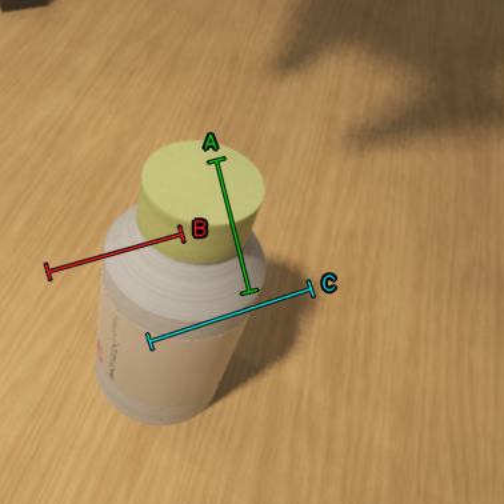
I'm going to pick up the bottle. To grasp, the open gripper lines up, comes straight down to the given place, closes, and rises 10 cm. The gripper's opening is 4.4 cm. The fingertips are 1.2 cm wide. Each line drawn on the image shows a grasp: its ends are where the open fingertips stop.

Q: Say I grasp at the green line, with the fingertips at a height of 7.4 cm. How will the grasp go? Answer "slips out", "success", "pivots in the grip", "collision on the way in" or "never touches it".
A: success
